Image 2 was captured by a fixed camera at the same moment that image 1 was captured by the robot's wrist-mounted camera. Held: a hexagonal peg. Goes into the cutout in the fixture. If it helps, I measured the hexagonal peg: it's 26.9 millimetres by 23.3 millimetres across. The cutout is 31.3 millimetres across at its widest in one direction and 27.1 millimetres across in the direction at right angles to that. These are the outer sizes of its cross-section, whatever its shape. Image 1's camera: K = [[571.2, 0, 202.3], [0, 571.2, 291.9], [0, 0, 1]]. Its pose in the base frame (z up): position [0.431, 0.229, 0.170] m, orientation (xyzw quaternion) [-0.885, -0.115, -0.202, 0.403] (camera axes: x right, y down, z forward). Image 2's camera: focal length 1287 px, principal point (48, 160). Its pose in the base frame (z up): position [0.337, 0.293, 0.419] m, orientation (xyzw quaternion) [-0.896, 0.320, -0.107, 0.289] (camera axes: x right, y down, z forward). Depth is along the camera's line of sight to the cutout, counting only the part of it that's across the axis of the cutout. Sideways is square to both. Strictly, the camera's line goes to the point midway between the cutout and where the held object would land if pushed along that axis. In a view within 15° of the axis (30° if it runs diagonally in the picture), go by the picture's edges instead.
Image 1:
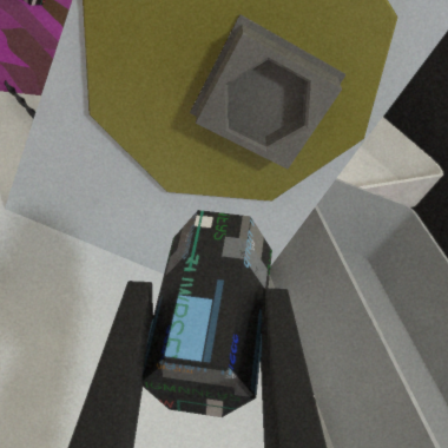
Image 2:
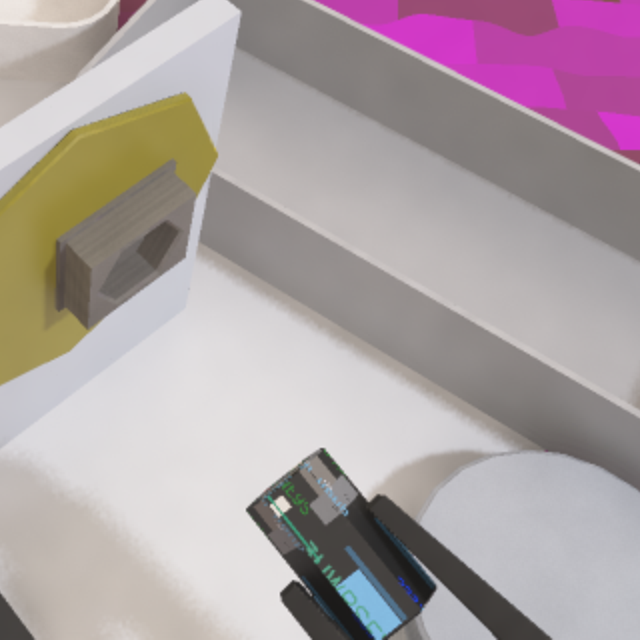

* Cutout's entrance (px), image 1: (267, 106)
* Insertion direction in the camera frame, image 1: [0.04, -0.65, 0.76]
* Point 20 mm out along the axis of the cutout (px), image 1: (269, 131)
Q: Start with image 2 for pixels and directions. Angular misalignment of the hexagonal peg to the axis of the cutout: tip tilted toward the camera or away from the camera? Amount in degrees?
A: 12° toward
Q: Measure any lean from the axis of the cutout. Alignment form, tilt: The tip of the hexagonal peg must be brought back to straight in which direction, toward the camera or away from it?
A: The tip must be brought back 12° away from the camera.
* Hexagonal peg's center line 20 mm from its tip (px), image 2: (333, 539)
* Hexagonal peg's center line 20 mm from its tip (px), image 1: (211, 301)
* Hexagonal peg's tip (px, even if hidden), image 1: (222, 242)
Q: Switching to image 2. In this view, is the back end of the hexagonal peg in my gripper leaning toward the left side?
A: Yes
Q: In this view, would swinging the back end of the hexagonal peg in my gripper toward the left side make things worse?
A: Yes
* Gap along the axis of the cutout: 67.7 mm
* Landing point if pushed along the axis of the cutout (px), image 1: (225, 132)
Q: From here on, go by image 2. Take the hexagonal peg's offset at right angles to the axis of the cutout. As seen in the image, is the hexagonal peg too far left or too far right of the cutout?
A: Too far left
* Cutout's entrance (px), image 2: (141, 263)
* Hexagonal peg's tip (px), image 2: (283, 477)
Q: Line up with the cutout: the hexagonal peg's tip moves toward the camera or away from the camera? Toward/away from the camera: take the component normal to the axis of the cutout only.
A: Toward
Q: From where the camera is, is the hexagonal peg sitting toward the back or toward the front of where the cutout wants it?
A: back
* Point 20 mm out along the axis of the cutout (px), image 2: (189, 311)
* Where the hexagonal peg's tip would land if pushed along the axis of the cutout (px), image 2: (116, 306)
